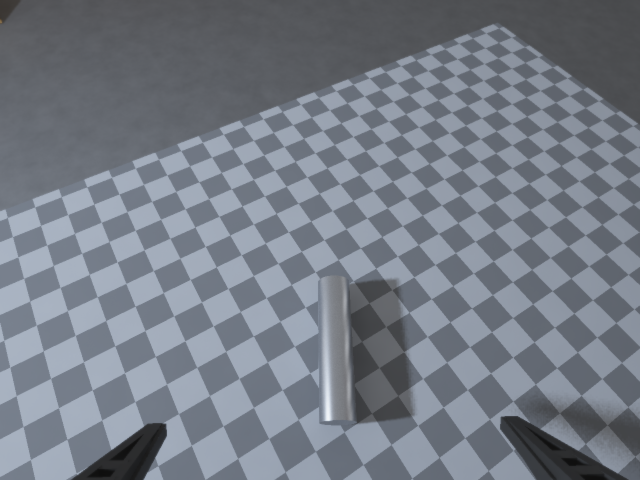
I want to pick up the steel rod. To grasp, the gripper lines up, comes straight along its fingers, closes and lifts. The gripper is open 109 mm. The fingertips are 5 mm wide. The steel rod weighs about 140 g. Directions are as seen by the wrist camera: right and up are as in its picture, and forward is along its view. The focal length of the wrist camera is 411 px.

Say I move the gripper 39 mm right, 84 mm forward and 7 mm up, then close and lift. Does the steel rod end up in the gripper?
Yes.

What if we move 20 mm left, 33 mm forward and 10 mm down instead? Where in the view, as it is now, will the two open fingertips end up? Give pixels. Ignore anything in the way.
(148, 415) and (417, 410)

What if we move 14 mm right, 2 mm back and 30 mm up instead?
(209, 338) and (546, 334)

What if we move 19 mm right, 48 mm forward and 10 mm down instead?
(250, 402) and (494, 397)

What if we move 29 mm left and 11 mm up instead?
(77, 396) and (413, 390)
